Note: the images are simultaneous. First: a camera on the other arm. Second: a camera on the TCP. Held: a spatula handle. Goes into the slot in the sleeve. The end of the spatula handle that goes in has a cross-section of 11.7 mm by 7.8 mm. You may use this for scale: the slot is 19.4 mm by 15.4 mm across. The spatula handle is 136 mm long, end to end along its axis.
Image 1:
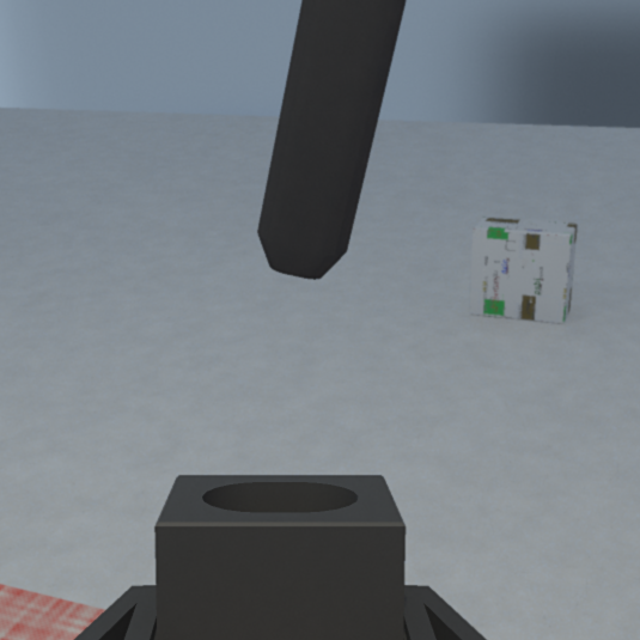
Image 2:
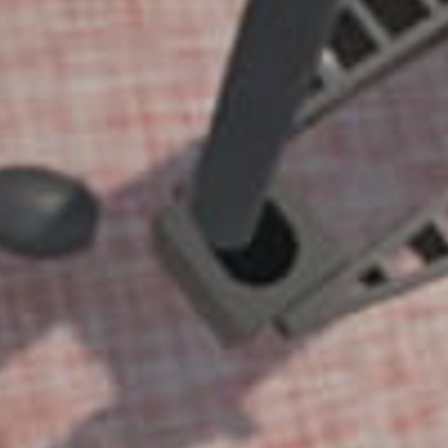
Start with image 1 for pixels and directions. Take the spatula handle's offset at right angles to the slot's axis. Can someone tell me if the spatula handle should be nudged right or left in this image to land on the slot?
It should be nudged left.
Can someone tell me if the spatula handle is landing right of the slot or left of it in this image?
It's landing right of it.
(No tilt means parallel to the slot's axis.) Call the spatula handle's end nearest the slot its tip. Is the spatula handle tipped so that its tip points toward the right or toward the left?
Its tip points toward the left.
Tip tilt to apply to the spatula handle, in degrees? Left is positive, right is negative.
-11°
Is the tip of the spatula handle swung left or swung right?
It's swung left.
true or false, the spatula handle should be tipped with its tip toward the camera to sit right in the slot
true
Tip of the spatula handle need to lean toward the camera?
Yes
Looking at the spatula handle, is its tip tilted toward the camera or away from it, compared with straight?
away
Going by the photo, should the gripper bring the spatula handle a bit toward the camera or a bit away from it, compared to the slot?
A bit toward the camera, 9.2 mm.
